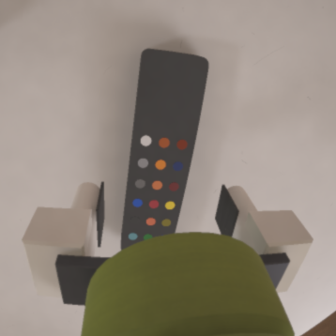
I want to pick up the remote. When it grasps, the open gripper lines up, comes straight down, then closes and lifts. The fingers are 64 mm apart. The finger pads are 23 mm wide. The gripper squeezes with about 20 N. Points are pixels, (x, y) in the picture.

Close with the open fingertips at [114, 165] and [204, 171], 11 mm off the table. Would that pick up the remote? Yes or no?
Yes
